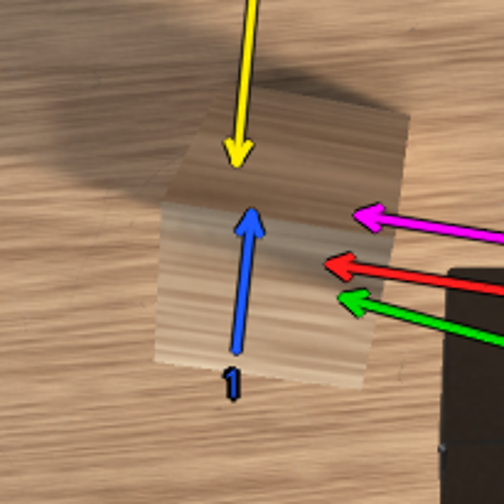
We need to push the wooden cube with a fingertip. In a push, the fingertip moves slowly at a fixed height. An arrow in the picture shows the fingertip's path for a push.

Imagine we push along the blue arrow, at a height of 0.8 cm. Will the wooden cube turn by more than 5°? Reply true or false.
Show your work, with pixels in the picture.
The push goes from (236, 350) to (251, 213).
In the picture, it goes mostly up.
The center of mass is at (290, 230). Projected to the push's height, it's at (299, 200).
The push's line passes left of the center of mass.
Pushing up, left of the center of mass, turns it clockwise.
Answer: true
